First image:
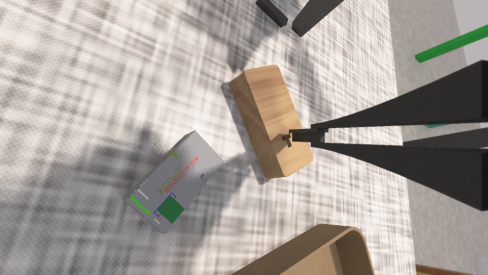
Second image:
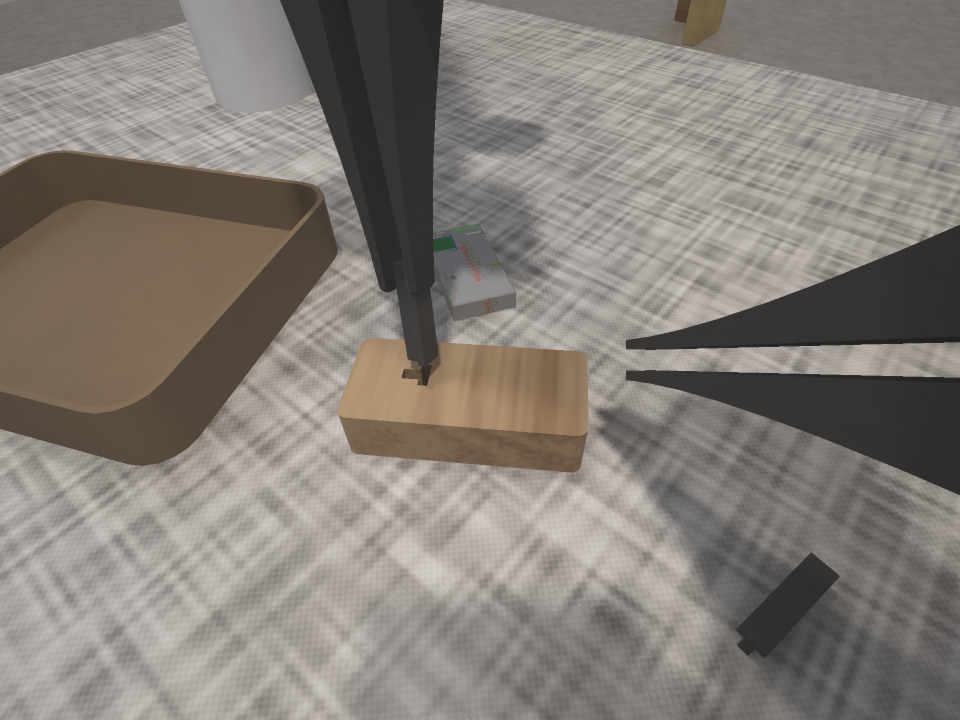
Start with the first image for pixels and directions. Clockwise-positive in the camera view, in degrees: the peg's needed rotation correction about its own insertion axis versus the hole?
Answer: -19°
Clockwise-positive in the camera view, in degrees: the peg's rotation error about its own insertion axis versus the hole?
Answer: 19°
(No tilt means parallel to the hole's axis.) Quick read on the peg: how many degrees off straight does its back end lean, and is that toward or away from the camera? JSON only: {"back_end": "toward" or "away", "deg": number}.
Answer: {"back_end": "toward", "deg": 20}
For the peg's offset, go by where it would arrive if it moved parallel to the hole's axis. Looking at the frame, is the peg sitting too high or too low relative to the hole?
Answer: Too high
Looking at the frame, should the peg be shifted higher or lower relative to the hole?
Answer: Lower
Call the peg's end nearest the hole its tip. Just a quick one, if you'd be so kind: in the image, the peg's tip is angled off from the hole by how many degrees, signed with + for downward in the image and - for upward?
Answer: -8°
